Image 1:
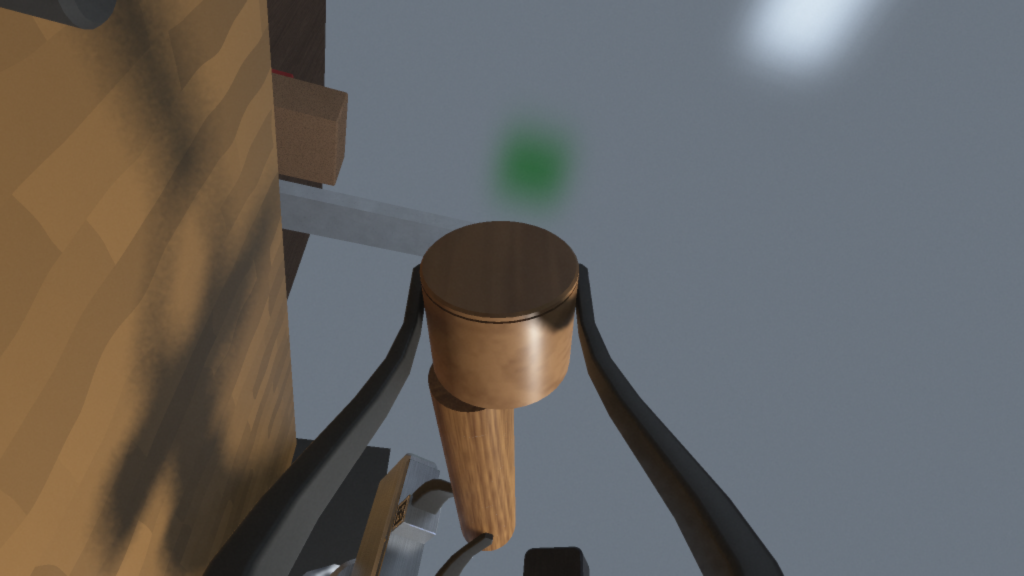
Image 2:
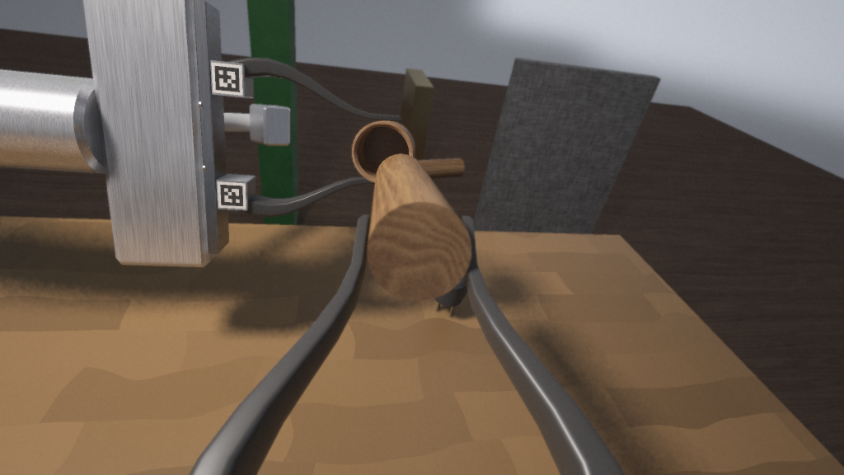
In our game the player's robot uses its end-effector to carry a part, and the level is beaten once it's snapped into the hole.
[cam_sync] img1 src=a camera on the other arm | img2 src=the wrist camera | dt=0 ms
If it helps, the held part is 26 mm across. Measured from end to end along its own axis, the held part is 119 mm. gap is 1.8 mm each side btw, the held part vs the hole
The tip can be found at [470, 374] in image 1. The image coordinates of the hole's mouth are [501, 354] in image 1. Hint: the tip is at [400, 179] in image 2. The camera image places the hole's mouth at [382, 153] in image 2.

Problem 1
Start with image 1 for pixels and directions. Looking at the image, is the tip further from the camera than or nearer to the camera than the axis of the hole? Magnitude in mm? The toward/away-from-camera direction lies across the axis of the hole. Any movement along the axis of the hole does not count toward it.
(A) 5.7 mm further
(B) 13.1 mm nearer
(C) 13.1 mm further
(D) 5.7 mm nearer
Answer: C
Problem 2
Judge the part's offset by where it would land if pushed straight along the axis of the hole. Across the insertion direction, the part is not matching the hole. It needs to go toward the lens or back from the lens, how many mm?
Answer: Toward the lens, 13.1 mm.
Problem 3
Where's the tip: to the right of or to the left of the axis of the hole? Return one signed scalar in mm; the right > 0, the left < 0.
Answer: -8.8
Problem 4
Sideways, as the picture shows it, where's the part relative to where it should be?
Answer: Too far left
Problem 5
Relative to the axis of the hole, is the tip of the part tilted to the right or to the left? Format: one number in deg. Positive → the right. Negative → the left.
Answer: -1
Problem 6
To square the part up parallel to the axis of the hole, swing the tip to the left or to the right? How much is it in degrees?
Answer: 1 deg right
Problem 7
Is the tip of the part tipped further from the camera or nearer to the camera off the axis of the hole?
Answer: nearer
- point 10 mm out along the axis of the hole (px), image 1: [501, 380]
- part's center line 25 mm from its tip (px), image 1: [475, 417]
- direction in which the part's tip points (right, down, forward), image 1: [-0.01, -0.70, -0.71]
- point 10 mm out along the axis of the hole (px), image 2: [380, 155]
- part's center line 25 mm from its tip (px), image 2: [402, 187]
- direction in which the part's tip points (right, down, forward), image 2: [-0.09, -0.29, 0.95]
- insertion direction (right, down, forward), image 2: [0.01, -0.29, 0.96]
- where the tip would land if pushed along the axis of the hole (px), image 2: [403, 173]
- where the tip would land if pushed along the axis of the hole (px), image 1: [466, 321]
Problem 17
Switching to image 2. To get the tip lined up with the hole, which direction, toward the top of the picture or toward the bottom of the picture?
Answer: up
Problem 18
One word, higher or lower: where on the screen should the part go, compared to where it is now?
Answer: higher
